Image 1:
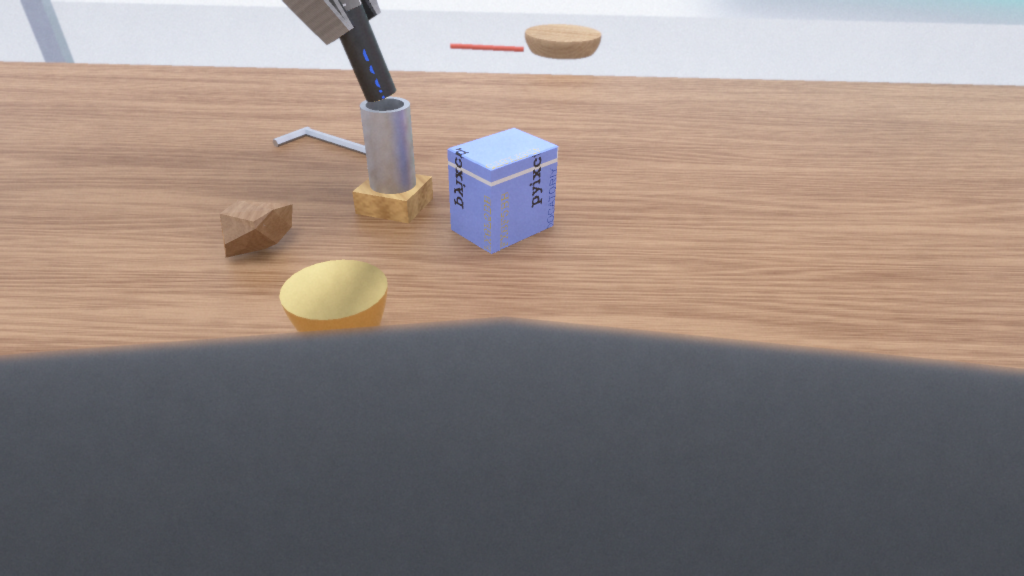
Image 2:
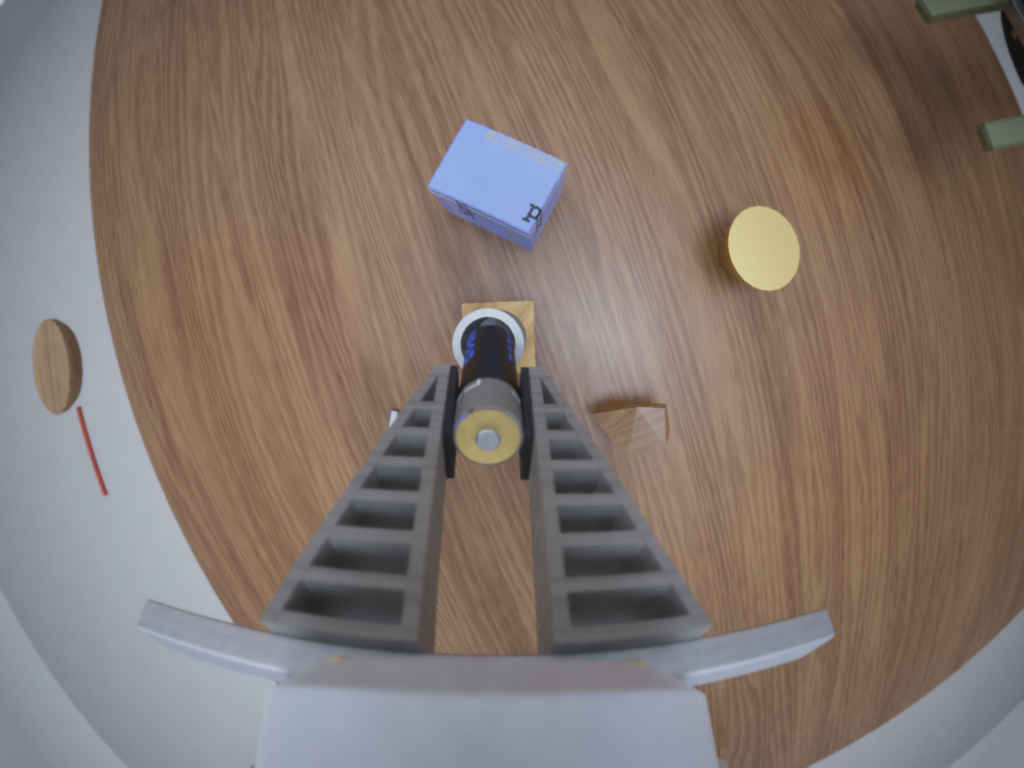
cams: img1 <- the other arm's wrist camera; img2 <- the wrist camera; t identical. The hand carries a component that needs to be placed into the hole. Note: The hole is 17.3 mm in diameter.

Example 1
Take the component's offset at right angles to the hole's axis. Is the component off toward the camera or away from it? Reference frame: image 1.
toward

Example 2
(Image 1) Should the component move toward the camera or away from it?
away

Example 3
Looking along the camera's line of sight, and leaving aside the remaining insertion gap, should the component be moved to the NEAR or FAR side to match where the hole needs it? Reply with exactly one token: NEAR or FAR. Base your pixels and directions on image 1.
FAR

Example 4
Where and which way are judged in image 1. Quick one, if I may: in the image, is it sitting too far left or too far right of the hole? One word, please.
left

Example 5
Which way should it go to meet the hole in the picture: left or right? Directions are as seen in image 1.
Right

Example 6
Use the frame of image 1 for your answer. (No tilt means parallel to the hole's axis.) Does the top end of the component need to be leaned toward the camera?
Yes

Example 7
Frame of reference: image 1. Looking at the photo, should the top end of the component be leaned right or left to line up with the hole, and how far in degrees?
Right, 17°

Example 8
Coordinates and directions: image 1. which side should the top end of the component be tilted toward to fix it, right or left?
right

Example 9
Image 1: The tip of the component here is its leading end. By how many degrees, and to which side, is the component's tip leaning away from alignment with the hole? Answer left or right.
17 degrees, right
